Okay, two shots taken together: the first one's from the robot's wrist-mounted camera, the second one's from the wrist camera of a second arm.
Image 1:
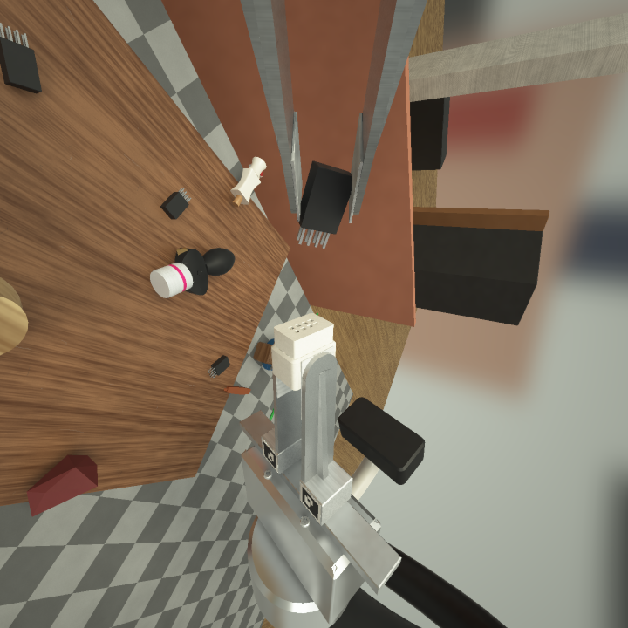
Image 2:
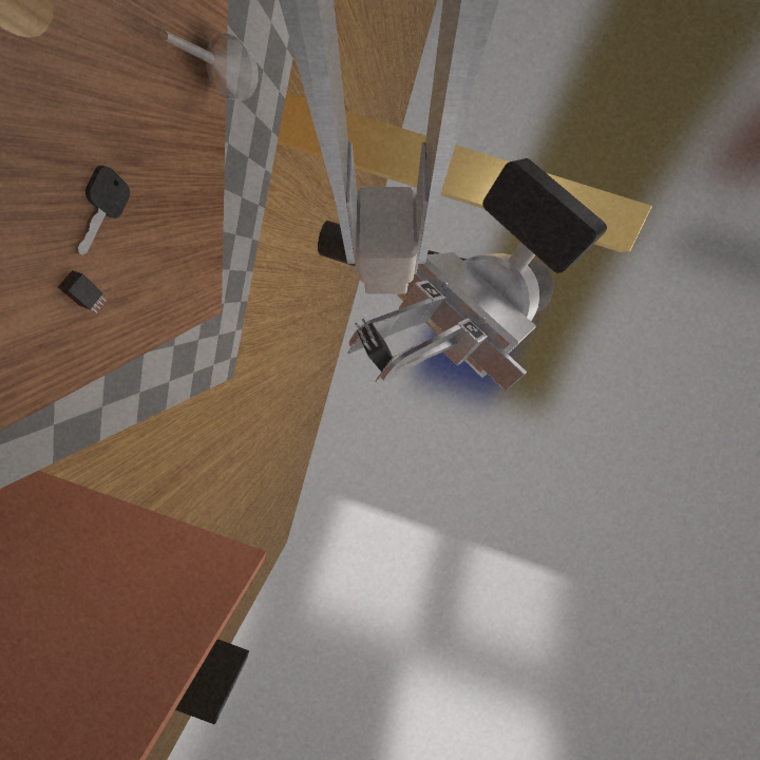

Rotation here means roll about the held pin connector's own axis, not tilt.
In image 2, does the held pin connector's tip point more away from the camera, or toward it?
toward
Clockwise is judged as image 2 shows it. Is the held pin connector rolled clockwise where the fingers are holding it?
yes
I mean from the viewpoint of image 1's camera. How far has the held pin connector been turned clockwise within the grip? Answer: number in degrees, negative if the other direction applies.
-17.8
